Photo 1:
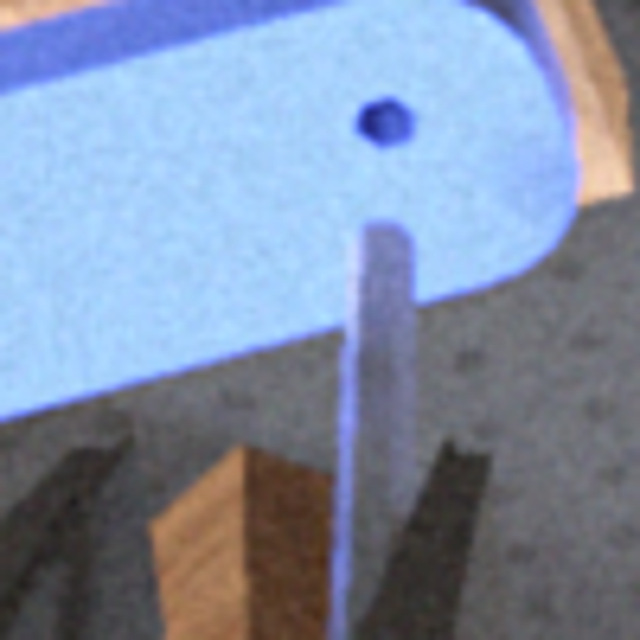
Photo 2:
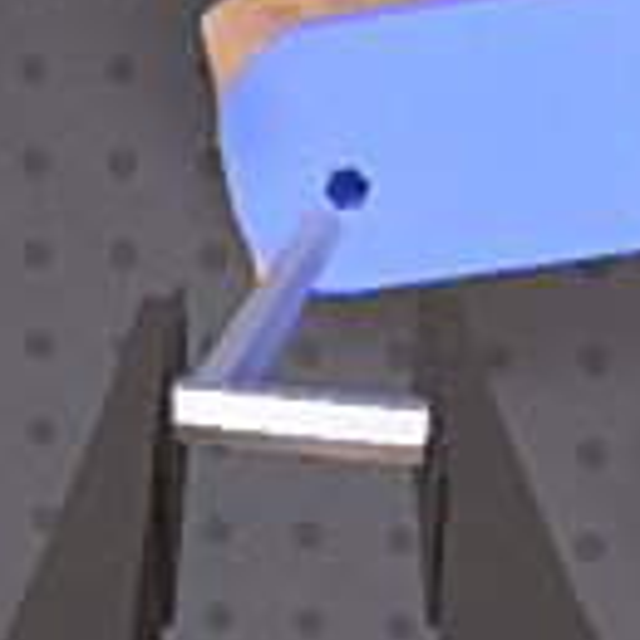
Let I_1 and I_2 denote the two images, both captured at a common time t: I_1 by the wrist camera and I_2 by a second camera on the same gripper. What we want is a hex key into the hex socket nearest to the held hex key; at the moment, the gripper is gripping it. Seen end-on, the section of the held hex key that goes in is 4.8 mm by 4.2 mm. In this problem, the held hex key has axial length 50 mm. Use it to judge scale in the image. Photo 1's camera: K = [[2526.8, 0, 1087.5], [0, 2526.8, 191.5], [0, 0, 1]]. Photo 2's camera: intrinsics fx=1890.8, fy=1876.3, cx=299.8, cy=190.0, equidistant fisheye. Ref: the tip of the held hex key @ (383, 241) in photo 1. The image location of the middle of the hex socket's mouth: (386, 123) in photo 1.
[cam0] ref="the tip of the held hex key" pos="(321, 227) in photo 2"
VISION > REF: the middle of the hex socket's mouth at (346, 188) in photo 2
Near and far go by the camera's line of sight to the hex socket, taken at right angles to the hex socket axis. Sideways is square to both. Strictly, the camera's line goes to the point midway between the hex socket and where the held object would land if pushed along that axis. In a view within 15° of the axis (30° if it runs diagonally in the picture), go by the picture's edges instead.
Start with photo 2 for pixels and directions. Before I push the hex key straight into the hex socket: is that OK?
Not yet. Roll the hex key 13 degrees counterclockwise, as seen from its tail end. Then slide it straight in.

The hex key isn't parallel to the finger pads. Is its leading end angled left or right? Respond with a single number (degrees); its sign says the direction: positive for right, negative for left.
11
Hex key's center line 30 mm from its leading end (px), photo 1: (374, 531)
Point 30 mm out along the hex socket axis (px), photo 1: (378, 378)
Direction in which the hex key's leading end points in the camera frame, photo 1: [-0.20, -0.60, 0.78]
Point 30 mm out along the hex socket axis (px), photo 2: (291, 277)
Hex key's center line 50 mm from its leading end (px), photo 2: (198, 423)
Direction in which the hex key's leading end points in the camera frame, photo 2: [0.19, -0.27, 0.94]
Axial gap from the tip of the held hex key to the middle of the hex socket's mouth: 14.6 mm
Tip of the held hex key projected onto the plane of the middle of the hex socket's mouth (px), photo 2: (346, 187)
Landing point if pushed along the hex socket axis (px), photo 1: (386, 124)

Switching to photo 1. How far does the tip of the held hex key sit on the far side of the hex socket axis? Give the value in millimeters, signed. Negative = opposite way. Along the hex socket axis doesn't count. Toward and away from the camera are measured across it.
0.1
